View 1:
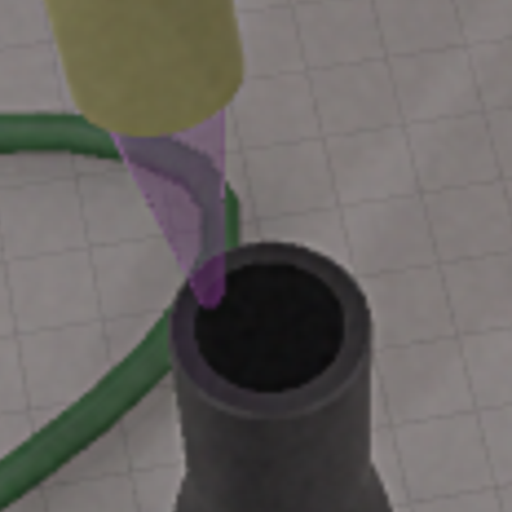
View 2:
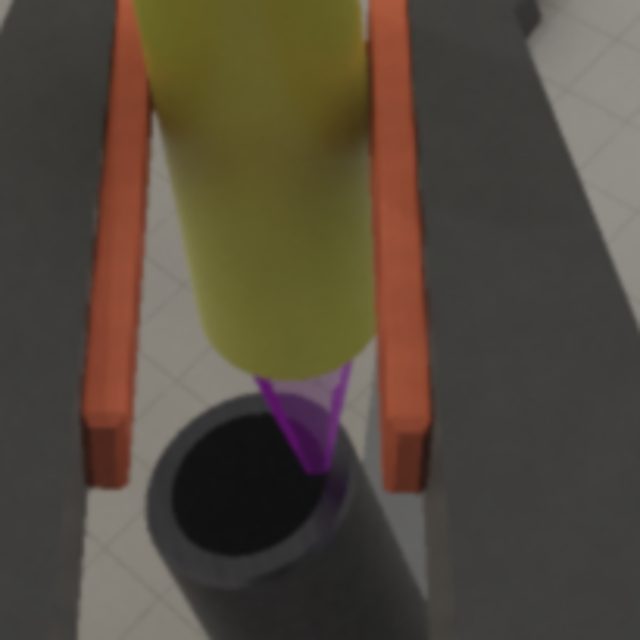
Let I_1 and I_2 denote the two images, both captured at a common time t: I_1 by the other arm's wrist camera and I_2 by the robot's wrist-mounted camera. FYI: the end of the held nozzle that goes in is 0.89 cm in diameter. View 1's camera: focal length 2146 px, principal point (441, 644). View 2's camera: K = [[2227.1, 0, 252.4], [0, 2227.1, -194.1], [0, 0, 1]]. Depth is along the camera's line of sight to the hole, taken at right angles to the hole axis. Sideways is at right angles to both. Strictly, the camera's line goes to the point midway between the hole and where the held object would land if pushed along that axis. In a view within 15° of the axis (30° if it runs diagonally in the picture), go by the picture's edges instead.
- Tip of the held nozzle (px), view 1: (209, 297)
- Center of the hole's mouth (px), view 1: (269, 326)
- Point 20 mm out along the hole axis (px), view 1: (259, 169)
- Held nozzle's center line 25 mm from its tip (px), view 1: (147, 30)
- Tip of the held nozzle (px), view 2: (316, 463)
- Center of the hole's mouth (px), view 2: (248, 482)
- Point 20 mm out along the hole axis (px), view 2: (155, 306)
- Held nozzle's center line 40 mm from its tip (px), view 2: (264, 115)
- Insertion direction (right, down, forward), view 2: [0.29, 0.74, 0.61]
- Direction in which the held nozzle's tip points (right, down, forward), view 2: [0.09, 0.69, 0.72]
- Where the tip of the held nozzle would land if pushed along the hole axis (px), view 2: (318, 465)
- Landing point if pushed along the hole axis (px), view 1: (210, 299)
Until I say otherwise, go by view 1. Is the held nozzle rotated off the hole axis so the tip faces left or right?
Right
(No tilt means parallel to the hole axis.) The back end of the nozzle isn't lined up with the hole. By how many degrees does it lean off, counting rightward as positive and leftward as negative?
-5.1°
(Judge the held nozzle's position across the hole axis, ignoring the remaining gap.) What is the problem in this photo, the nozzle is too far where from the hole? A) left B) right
A
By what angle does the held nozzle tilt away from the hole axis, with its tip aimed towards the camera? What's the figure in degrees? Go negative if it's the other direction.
12.3
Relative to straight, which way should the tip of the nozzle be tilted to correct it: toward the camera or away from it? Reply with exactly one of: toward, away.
away
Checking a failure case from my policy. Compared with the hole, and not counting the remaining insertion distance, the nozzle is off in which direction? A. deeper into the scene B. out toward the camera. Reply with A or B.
A
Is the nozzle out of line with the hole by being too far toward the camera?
No
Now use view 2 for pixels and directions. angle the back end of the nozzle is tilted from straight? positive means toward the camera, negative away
+10.6°
